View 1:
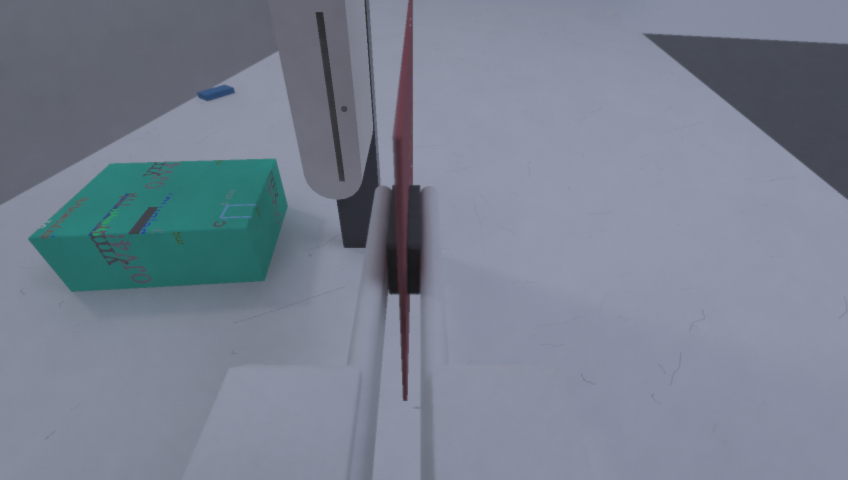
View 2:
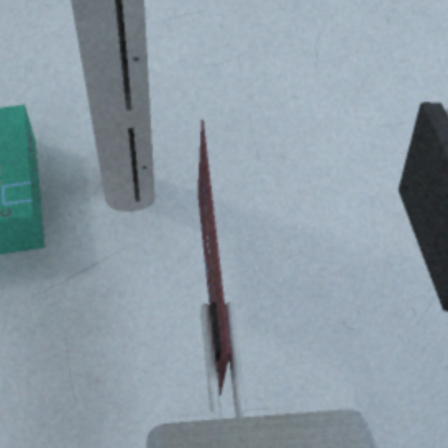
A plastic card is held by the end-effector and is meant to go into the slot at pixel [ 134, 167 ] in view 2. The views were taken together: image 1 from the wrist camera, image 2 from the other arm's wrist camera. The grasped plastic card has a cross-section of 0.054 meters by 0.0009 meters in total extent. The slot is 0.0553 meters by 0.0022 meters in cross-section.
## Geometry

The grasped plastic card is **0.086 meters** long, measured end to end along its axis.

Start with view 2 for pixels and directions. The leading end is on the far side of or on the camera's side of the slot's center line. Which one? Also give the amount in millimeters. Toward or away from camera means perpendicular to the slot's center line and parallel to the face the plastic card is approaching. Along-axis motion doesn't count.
camera's side, 6 mm

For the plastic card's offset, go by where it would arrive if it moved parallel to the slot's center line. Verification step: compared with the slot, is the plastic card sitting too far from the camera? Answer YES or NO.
NO

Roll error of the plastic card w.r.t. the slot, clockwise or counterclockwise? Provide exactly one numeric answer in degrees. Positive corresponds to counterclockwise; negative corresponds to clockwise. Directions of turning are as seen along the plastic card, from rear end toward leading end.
0.0

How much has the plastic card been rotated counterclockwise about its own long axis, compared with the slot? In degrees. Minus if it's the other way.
0.0

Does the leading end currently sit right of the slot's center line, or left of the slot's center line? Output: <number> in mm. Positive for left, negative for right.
-26

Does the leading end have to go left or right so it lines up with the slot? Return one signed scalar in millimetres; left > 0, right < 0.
+26

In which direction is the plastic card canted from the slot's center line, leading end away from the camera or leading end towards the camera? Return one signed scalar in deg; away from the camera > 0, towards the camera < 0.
-1.4
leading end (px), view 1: (411, 91)
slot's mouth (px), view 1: (332, 108)
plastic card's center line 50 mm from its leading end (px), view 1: (408, 177)
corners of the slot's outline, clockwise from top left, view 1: (315, 12), (323, 12), (345, 181), (339, 181)
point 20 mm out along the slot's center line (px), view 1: (320, 134)
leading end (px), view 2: (200, 158)
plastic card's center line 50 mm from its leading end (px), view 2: (213, 277)
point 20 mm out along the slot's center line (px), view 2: (137, 211)
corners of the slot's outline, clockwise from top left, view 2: (127, 128), (133, 127), (140, 201), (135, 202)
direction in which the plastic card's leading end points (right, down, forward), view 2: [-0.08, -0.88, 0.48]
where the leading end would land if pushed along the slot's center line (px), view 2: (199, 154)
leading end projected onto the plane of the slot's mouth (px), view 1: (411, 89)
